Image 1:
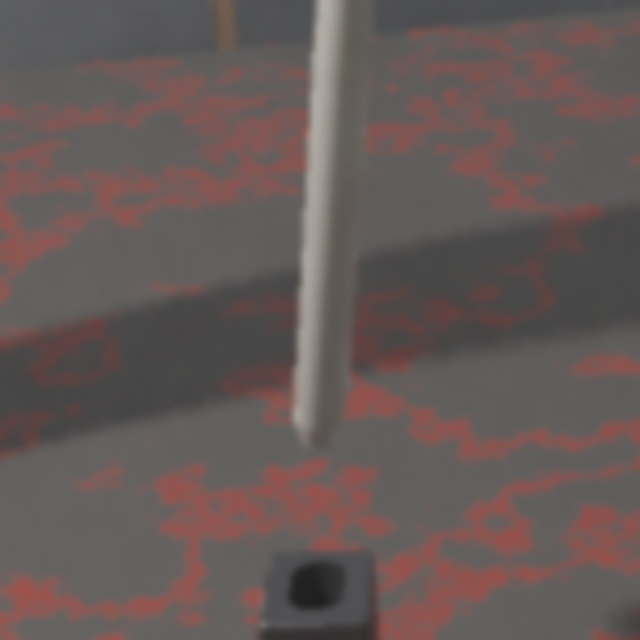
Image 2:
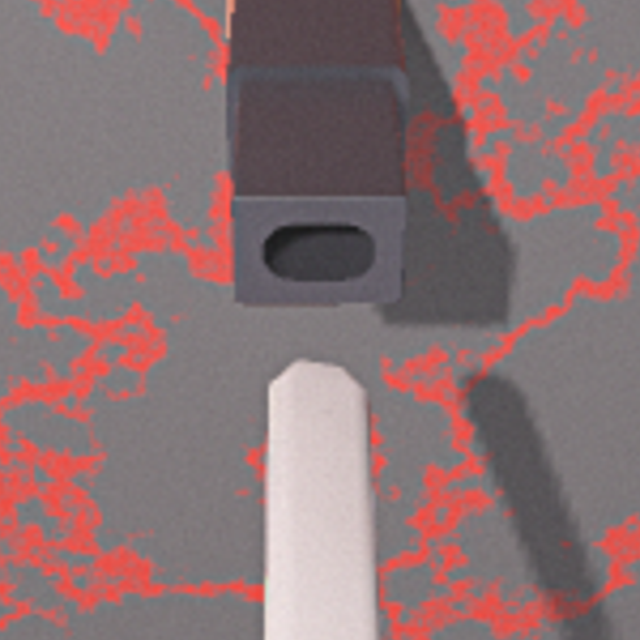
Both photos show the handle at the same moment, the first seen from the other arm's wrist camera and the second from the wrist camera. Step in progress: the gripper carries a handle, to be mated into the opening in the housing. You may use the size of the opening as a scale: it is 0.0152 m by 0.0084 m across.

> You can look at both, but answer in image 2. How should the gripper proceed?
Swing the handle's back end 8° nearer to the camera, pivoting on its leading end. Twist it 13° anticlockwise, as seen from its back end. Move the handle 2.4 mm nearer to the camera. Then slide it straight in.

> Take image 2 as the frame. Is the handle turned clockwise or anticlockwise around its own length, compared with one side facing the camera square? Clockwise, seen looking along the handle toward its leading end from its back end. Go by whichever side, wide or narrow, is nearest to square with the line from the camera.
clockwise

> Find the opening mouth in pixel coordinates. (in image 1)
(317, 585)

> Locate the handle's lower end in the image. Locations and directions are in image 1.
(319, 438)

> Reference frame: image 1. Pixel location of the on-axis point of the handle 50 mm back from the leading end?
(340, 95)

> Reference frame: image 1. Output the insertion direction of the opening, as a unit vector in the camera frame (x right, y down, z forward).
[0.04, 0.88, 0.47]

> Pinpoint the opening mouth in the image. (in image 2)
(319, 252)

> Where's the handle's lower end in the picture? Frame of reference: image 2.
(318, 373)

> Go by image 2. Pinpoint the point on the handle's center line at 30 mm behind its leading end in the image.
(322, 563)

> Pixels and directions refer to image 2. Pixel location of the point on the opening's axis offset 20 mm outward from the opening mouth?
(321, 336)

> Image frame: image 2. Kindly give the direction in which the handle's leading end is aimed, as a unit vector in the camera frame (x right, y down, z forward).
[0.00, -0.76, 0.65]

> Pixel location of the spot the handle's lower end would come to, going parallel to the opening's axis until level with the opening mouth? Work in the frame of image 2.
(316, 268)

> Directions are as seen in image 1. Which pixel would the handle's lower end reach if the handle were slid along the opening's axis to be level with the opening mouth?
(332, 585)
